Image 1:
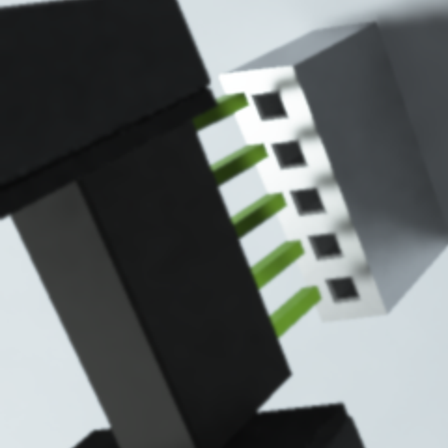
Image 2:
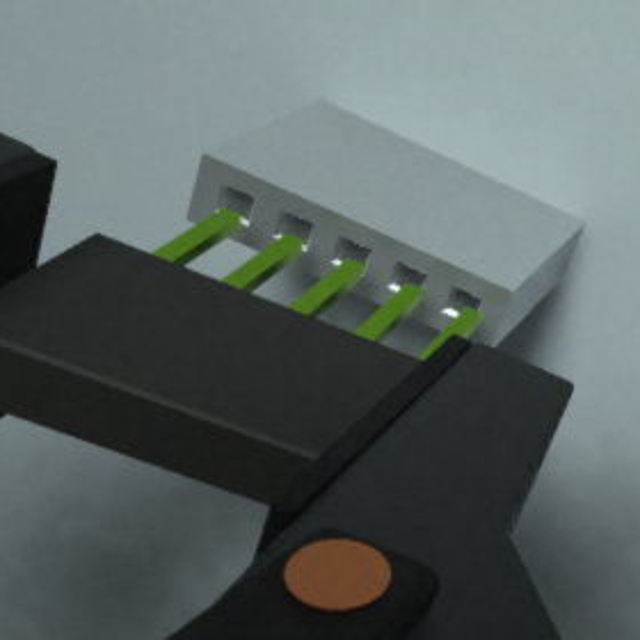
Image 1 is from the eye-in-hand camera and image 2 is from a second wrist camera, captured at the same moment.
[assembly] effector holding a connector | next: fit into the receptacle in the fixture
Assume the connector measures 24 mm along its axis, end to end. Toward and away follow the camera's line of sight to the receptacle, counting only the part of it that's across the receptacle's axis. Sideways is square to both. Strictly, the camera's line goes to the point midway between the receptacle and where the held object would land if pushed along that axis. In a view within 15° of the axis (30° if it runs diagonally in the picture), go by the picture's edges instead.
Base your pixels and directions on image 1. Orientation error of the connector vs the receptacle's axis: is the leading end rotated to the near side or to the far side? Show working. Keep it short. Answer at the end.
Leading end at (277, 199)
20 mm back along its center line: (136, 294)
If it were straight, that would be at (132, 307)
The difference has a component of 11.9 px to the near side
At about 10.58 px/mm, that's 11.9 / 10.58 = 1.1 mm
Its back end leans asin(1.1 / 20) = 3° that way, so its leading end points to the far side
So: far side

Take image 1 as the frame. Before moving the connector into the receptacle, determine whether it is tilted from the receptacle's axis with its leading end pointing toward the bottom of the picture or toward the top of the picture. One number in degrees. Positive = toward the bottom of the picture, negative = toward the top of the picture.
2

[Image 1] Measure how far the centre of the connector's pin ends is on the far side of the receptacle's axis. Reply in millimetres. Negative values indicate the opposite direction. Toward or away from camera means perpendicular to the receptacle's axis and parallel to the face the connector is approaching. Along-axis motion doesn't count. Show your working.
Image 1: leading end at (277, 199), receptacle at (307, 201)
Image 2: leading end at (354, 268), receptacle at (351, 256)
Let g be the gap along the axis, d the offset away from image 1's camera, and s the offset downward in image 1
s ≈ -1.9 mm
In image 1 it looks 1.7 mm out along the axis: 0.62 g + 0.78 d + 0.01 s = 1.7
In image 2 it looks 0.5 mm out along the axis: 0.64 g - 0.42 d + 0.64 s = 0.5
Solving: g = 2.7 mm, d = 0.0 mm
So: 0.0
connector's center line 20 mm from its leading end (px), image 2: (198, 400)
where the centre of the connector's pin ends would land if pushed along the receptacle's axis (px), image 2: (372, 255)
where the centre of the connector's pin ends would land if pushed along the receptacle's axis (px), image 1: (293, 188)
